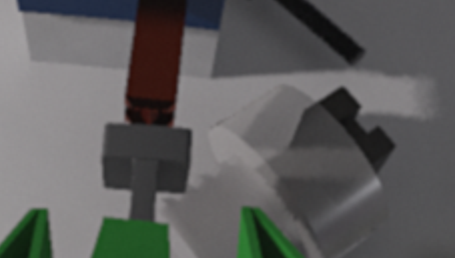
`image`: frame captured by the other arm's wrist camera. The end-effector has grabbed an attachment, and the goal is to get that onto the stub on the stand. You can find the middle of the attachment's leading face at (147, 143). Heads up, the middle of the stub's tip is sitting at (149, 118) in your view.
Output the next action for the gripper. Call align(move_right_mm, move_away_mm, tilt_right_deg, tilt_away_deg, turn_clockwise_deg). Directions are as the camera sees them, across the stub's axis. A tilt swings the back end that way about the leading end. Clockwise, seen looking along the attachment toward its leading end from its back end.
align(-0.4, 4.8, -2, -2, 0)
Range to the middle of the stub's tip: 19.8 cm
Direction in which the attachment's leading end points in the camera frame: [0.07, -0.95, 0.29]
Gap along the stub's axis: 9.4 mm
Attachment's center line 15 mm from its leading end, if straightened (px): (140, 201)
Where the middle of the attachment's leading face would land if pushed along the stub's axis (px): (151, 108)
